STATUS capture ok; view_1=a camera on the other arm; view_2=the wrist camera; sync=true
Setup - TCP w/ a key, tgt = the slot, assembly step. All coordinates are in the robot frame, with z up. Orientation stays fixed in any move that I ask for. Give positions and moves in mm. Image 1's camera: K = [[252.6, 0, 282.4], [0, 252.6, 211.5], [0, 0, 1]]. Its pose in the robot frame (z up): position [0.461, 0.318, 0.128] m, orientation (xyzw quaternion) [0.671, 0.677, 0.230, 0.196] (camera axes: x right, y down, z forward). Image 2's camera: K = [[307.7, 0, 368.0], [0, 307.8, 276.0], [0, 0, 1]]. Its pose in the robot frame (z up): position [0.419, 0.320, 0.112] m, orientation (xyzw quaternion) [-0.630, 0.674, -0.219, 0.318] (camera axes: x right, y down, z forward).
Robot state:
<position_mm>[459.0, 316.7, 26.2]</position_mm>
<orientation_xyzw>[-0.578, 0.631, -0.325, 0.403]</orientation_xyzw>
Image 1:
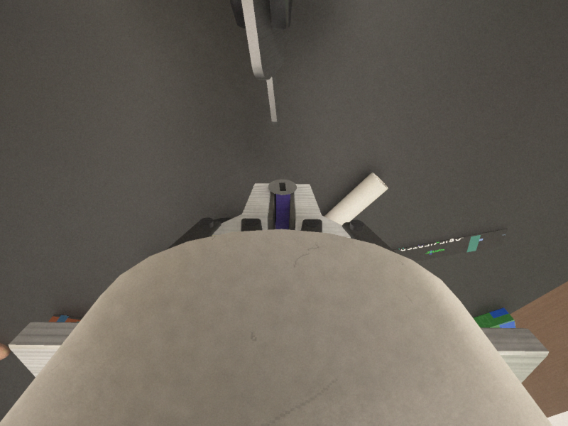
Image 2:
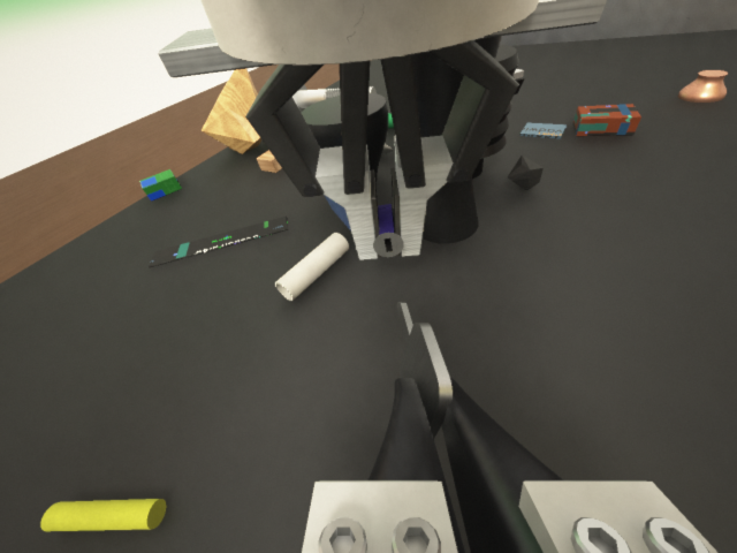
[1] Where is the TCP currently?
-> [459.0, 316.7, 26.2]
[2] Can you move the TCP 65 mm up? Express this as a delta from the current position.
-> [0.0, 0.0, 65.0]
